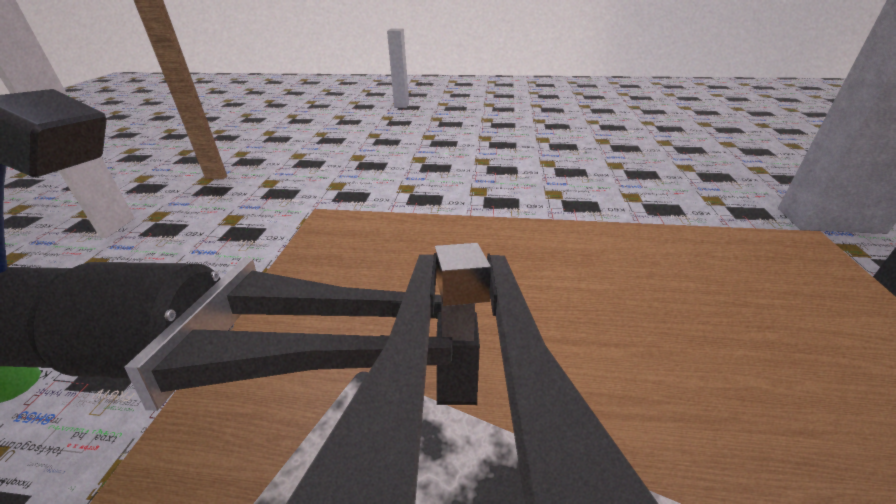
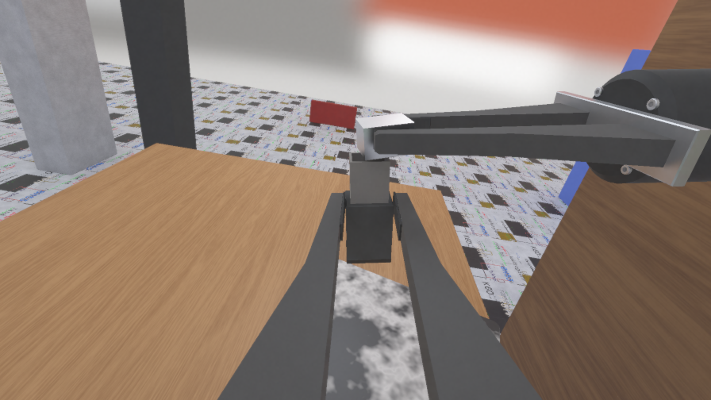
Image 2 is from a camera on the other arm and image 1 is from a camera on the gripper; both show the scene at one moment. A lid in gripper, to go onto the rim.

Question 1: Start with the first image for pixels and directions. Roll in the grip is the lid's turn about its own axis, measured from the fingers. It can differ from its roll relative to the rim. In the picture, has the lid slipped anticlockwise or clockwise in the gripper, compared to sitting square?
anticlockwise
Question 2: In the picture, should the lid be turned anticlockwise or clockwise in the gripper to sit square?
clockwise
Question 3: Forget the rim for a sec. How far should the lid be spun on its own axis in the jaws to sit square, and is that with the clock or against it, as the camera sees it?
8.9 degrees with the clock
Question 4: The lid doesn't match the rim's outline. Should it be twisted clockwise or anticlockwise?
clockwise
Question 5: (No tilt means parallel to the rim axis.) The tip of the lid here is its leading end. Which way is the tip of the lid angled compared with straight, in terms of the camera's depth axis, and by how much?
Toward the camera, 3.3°
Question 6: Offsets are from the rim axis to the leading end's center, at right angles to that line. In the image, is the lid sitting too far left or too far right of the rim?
Right
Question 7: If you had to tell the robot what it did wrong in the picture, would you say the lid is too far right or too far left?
I'd say it's too far right.
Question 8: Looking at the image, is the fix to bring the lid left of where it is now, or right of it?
The fix is to bring it left.
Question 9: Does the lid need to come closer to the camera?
No.
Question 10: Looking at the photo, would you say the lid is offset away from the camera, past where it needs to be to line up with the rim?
No
